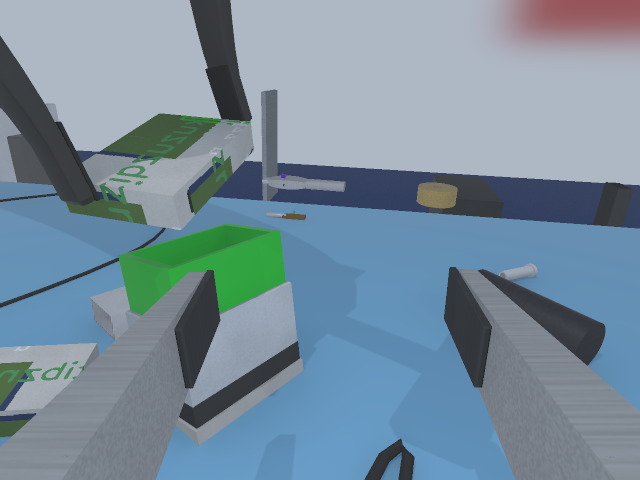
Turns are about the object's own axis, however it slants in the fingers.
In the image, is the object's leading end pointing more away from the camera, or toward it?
away
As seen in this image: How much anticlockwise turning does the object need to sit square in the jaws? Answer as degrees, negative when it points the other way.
-18
